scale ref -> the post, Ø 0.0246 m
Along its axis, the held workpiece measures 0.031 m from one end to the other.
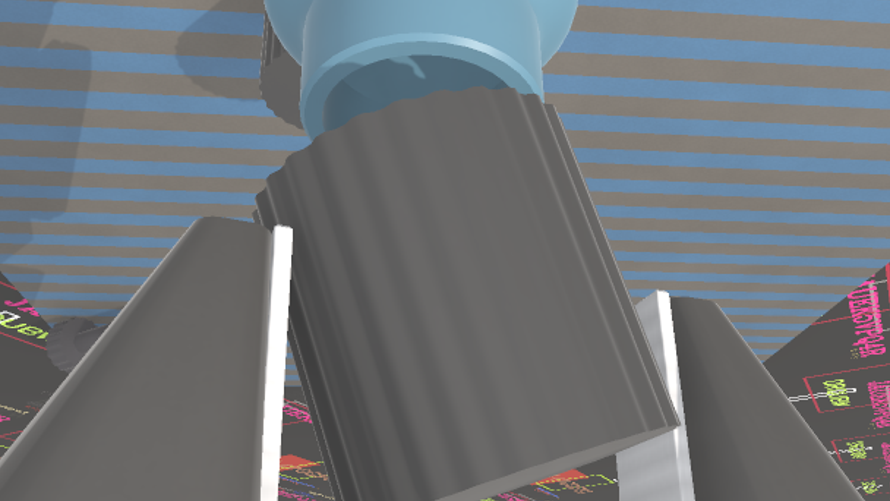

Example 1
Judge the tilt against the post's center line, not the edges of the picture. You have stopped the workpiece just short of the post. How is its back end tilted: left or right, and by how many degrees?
Right, 17°
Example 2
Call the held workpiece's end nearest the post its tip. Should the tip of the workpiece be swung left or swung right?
It should be swung right.
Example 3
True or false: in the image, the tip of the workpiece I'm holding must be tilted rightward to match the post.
True
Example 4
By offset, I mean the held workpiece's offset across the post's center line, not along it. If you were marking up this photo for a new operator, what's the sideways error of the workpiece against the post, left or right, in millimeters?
Left, 1.2 mm
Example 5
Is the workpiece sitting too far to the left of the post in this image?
Yes
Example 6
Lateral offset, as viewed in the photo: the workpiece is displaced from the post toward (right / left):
Left
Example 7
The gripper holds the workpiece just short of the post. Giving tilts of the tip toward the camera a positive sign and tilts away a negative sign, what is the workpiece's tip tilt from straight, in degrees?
+8°
